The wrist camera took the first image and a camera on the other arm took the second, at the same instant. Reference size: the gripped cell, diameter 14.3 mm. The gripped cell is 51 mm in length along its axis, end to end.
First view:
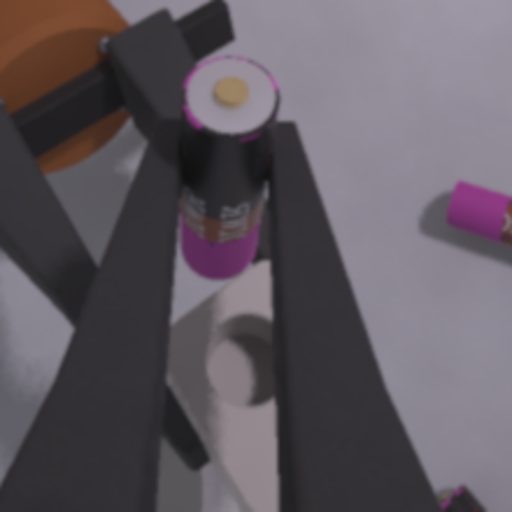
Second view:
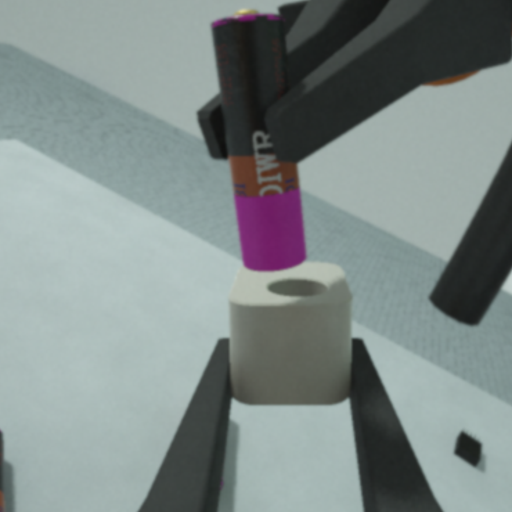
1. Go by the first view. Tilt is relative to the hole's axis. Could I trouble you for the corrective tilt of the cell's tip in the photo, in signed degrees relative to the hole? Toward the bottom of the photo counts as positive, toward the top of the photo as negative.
-7°

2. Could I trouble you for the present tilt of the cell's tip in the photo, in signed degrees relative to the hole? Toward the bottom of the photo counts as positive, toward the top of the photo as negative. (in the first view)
+7°

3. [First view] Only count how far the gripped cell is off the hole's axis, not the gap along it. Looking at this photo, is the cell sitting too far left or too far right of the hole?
It's sitting too far left.

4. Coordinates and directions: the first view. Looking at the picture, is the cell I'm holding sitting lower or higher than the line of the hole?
higher

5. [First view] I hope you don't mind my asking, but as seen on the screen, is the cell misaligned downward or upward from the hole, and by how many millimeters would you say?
Upward, 17.6 mm

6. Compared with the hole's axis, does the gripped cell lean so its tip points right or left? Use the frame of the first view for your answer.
left

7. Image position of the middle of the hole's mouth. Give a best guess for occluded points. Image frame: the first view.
(248, 358)

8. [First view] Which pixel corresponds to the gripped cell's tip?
(218, 243)

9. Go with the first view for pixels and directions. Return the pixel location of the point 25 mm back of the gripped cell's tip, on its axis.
(223, 178)

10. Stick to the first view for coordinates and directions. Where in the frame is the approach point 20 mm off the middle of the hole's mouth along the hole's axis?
(251, 334)

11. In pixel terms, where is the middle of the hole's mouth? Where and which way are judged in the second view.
(297, 286)

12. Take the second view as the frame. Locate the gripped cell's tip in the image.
(275, 261)

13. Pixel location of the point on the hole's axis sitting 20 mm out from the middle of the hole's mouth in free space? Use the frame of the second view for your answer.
(297, 211)

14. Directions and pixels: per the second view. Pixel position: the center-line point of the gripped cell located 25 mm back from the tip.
(262, 148)

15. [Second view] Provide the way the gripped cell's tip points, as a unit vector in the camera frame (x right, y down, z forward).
[0.10, 0.95, 0.28]

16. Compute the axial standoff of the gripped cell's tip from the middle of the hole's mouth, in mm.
11.5 mm

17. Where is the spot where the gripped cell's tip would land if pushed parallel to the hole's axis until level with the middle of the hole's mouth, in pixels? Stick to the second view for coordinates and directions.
(275, 310)

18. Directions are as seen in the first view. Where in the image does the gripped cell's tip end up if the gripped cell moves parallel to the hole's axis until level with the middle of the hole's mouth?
(218, 261)

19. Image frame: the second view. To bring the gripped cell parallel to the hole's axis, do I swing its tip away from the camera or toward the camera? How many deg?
toward, 5 deg

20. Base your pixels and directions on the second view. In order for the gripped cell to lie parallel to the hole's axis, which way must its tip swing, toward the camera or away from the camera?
toward
